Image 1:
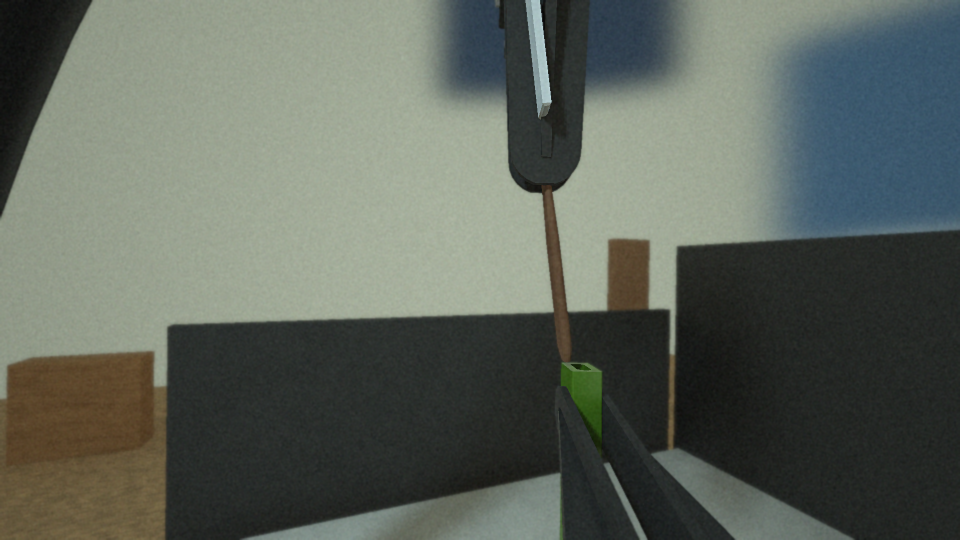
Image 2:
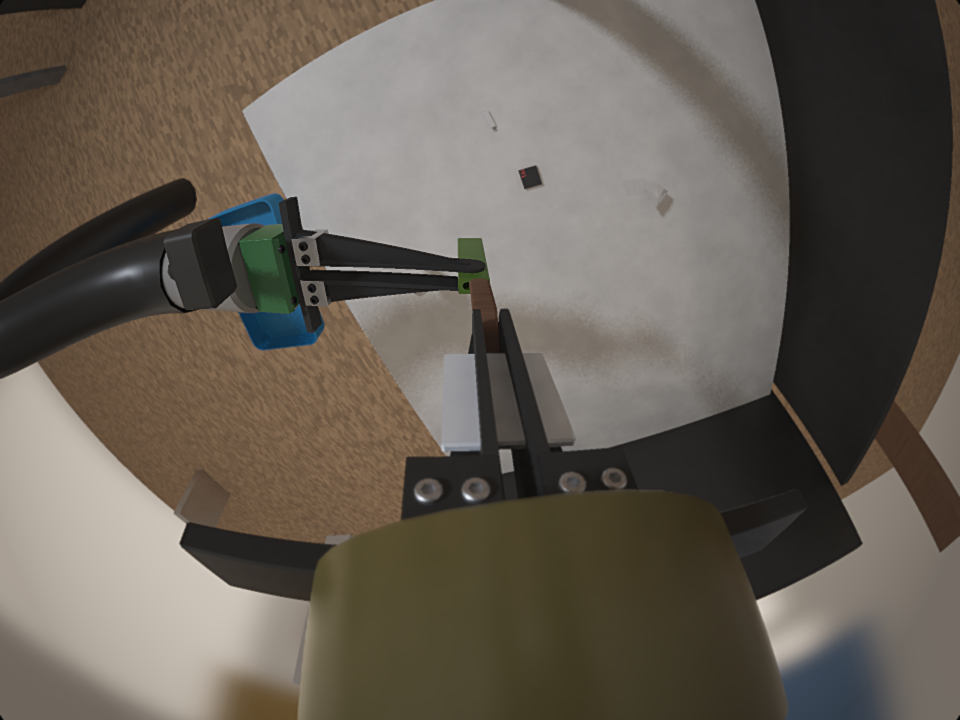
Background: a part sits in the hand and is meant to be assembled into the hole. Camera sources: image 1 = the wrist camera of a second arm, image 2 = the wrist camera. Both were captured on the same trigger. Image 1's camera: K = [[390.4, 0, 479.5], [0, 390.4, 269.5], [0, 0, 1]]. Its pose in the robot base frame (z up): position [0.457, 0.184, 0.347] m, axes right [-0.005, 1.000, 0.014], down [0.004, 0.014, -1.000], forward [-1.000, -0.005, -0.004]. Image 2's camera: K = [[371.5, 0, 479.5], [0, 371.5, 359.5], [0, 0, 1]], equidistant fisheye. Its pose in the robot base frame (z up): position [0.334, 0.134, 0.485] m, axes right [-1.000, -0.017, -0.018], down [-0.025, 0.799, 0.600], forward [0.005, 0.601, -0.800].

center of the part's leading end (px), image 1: [566, 360]
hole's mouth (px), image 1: [580, 366]
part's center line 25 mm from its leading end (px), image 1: [556, 279]
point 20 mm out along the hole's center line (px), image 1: [580, 300]
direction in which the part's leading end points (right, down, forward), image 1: [0.10, 0.99, -0.07]
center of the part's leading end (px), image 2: [479, 280]
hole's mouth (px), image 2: [473, 286]
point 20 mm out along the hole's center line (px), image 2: [475, 305]
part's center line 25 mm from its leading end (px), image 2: [482, 298]
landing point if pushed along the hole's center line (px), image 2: [478, 278]
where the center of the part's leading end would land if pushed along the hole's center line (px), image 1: [565, 365]
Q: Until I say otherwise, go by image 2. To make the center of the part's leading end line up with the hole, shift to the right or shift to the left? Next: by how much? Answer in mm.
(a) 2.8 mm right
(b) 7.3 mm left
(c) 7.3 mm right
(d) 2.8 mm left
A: d
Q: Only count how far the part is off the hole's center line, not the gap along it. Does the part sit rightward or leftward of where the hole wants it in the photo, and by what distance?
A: Rightward, 2.8 mm
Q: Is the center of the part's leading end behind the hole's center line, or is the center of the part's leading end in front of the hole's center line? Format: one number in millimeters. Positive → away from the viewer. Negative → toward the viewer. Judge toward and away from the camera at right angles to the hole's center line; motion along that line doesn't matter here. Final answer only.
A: -3.6
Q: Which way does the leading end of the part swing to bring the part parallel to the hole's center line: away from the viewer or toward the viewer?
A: toward
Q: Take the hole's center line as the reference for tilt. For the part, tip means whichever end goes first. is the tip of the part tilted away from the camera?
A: yes
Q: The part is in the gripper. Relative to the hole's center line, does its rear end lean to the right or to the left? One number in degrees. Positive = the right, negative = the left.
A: 1
